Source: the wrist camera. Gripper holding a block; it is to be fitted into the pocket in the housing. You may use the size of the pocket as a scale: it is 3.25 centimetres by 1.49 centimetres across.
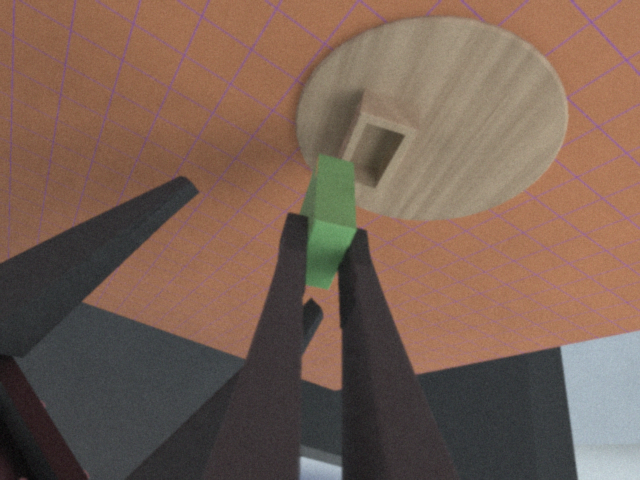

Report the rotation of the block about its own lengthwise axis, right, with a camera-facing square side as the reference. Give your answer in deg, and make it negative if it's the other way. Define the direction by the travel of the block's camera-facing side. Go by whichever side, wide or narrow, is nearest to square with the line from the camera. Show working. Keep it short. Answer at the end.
Across its leading end, its midline runs from (309, 185) to (339, 193)
Square to the camera, that would run from (309, 188) to (340, 189)
So it's rolled about 14° right
Answer: 14

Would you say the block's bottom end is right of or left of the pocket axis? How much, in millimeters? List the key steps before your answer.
Leading end at (324, 189), pocket at (371, 158)
Gap along the axis ≈ 11.0 mm
Pushed straight in, it lands at (329, 168)
Its miss has a component of 39.6 px left
Scale that way ≈ 2.49 px/mm
Offset = 39.6 / 2.49 = 15.9 mm
Answer: Left, 15.9 mm

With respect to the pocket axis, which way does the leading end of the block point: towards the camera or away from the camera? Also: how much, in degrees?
Away, 14 deg

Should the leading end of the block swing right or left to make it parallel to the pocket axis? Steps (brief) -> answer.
Leading end at (324, 189)
30 mm back along its center line: (322, 242)
If it were straight, that would be at (311, 252)
The difference has a component of 10.1 px right
At about 2.82 px/mm, that's 10.1 / 2.82 = 3.6 mm
Its rear end leans asin(3.6 / 30) = 7° that way, so its leading end points left
Answer: Right

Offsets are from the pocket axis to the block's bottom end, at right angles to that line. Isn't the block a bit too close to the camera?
No

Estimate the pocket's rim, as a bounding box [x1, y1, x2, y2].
[341, 122, 405, 188]

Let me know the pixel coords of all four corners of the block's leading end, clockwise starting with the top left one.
(319, 154), (351, 162), (329, 219), (300, 213)

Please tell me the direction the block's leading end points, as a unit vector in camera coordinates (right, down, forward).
[0.03, -0.70, 0.72]

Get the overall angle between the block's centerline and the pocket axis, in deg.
15 deg
